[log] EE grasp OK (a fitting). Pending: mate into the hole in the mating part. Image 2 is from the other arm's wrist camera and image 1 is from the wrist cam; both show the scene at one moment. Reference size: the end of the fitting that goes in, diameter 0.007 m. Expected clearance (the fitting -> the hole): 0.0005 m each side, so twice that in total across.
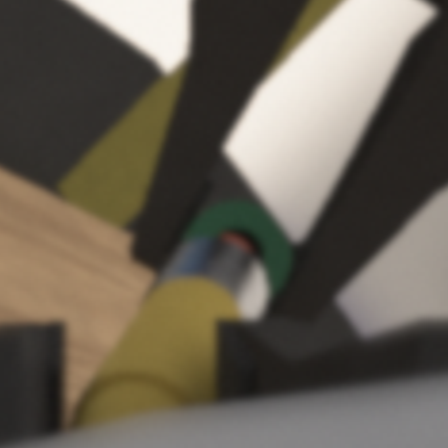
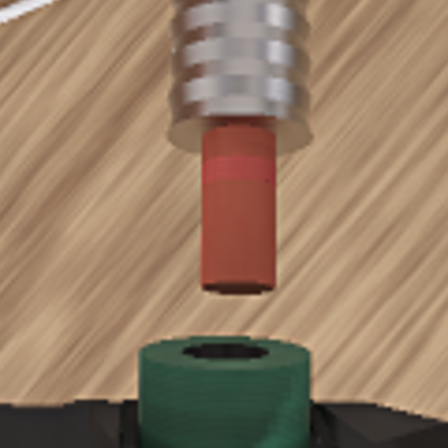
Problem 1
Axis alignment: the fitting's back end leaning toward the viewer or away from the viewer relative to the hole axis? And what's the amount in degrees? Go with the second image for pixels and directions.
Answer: away, 19°
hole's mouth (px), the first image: x=237, y=255
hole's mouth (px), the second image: x=225, y=351
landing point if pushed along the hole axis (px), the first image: x=225, y=259
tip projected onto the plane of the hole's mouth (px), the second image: x=237, y=348
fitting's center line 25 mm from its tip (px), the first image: x=199, y=314
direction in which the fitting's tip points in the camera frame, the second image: [-0.03, 0.98, -0.18]
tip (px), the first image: x=227, y=259
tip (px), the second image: x=238, y=288
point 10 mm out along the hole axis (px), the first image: x=241, y=254
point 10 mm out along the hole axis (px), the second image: x=227, y=240

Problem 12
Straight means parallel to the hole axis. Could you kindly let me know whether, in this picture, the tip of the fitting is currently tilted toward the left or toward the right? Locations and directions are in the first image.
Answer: The tip is tilted toward the right.
